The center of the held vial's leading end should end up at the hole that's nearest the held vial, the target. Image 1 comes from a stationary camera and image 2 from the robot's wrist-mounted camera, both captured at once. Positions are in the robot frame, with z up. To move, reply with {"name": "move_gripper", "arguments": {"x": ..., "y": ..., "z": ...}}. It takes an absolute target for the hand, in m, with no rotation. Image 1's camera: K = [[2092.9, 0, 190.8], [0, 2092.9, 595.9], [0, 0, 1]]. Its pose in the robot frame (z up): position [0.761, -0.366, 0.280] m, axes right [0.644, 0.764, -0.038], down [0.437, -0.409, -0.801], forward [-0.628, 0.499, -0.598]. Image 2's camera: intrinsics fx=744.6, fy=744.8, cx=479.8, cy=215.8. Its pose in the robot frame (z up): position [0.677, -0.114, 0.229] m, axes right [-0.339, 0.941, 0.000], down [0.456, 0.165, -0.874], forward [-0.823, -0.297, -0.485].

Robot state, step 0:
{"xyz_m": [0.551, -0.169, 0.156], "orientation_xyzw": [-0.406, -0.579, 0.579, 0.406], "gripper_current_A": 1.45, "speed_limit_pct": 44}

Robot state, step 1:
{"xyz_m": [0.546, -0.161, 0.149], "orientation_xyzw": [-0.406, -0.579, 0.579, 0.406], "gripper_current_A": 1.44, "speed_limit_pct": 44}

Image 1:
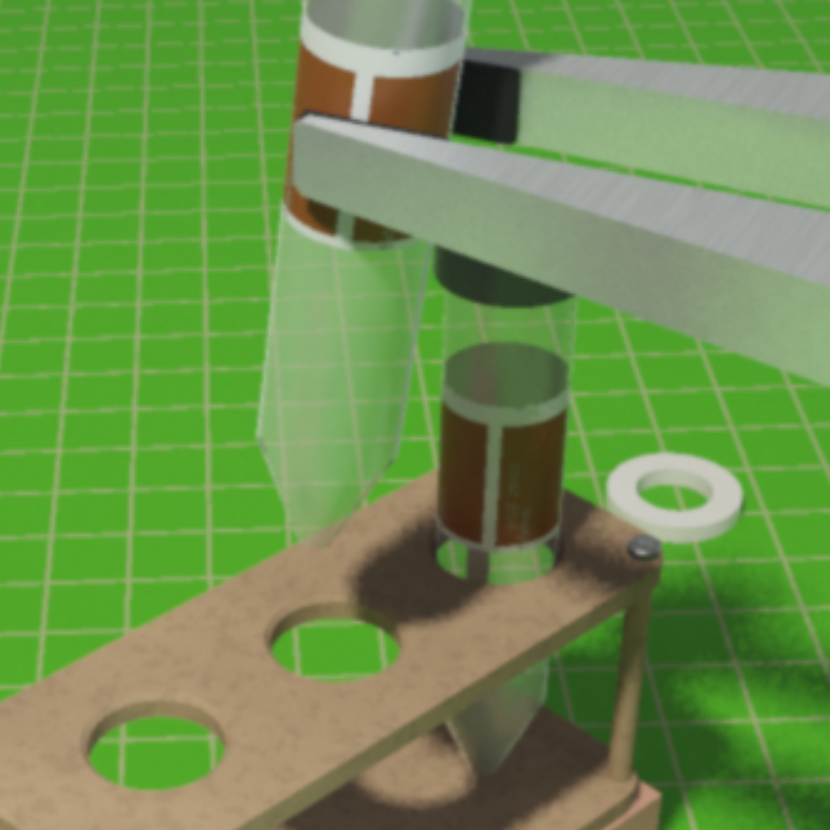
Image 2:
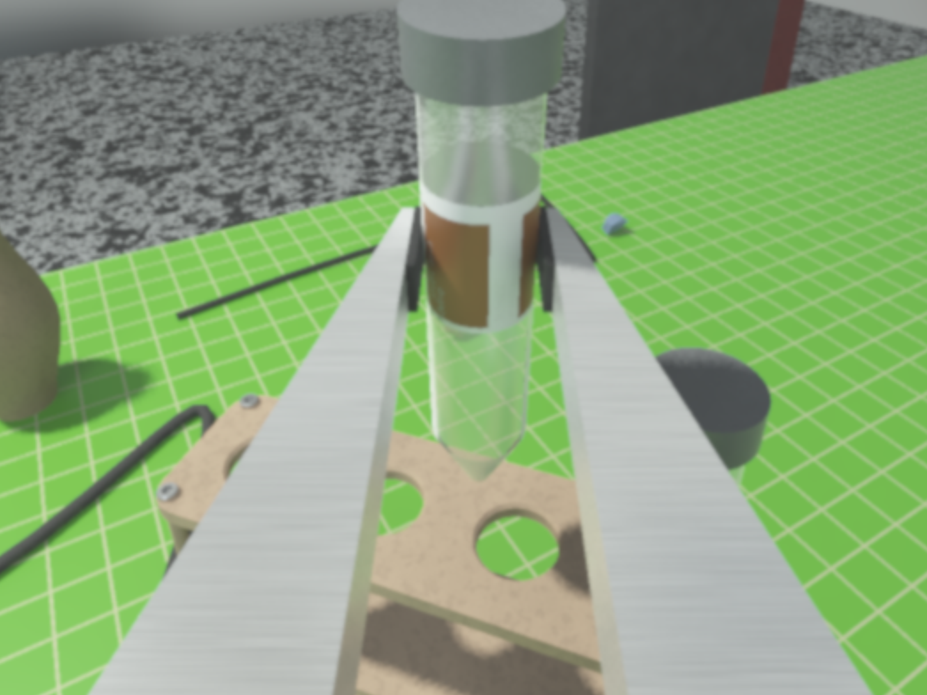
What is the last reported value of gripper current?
1.44 A

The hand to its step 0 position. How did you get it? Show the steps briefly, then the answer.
Now at [0.546, -0.161, 0.149]
Move by [0.005, -0.008, 0.007]
x: 0.546 + 0.005 = 0.551
y: -0.161 - 0.008 = -0.169
z: 0.149 + 0.007 = 0.156
Final answer: {"name": "move_gripper", "arguments": {"x": 0.551, "y": -0.169, "z": 0.156}}

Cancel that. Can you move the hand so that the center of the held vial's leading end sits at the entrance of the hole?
{"name": "move_gripper", "arguments": {"x": 0.541, "y": -0.151, "z": 0.119}}
